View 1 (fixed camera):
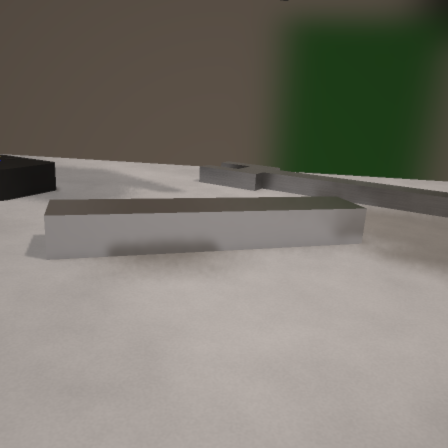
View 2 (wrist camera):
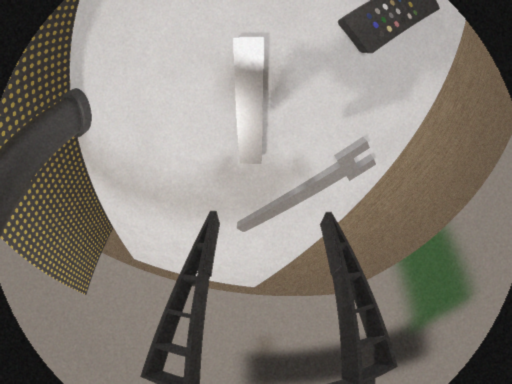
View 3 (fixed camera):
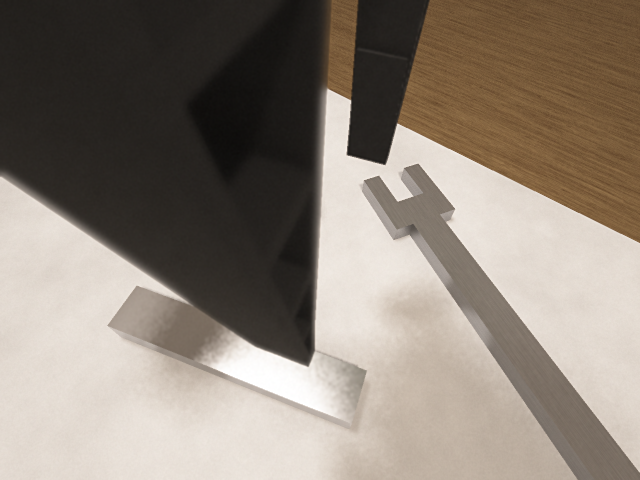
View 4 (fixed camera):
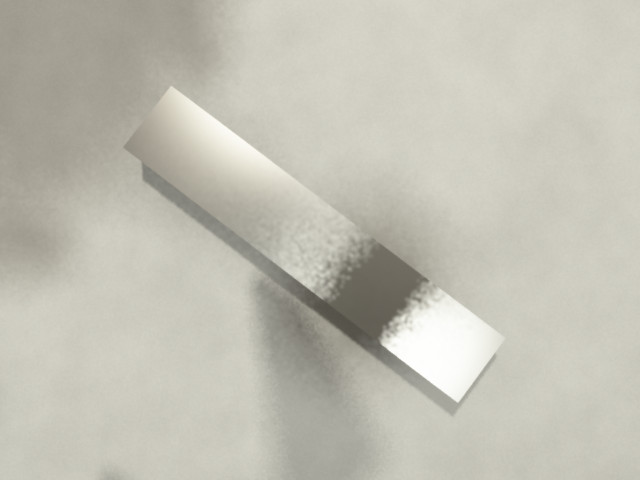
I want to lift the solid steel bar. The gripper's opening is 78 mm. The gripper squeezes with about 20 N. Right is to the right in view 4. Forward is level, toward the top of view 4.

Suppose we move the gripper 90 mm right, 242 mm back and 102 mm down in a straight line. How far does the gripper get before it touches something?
All the way
